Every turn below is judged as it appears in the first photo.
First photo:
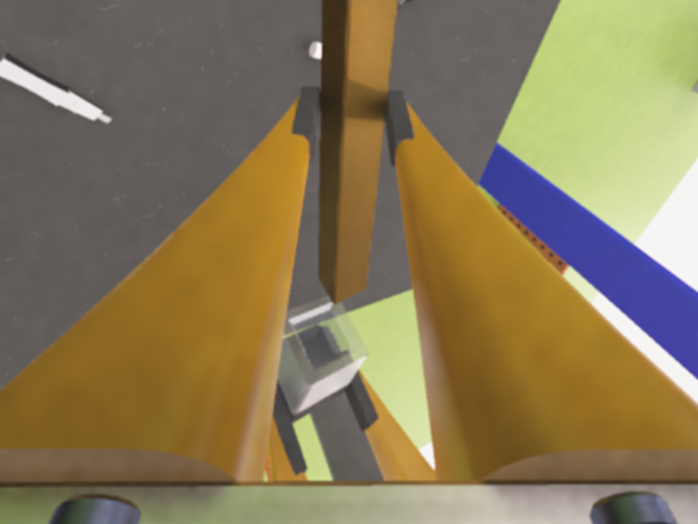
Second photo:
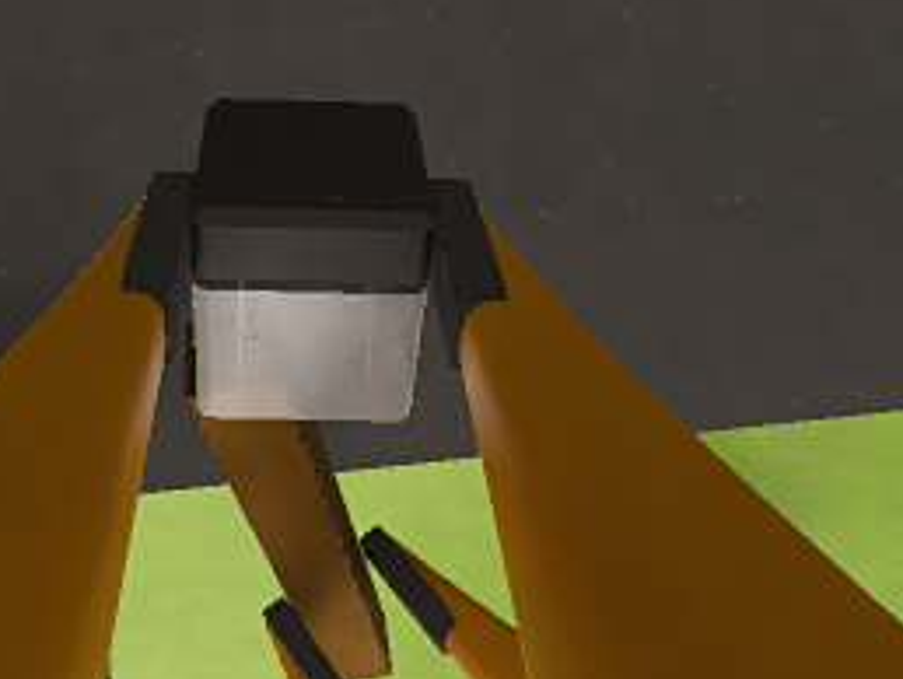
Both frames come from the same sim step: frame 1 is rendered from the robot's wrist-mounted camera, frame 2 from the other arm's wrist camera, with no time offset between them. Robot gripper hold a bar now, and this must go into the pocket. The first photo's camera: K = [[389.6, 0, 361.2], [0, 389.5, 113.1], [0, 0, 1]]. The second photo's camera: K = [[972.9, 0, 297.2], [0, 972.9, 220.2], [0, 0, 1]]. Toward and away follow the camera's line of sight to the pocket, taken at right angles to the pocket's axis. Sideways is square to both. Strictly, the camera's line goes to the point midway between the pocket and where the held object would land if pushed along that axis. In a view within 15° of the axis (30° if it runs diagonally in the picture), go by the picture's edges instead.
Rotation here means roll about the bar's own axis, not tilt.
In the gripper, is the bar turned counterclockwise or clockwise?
Counterclockwise
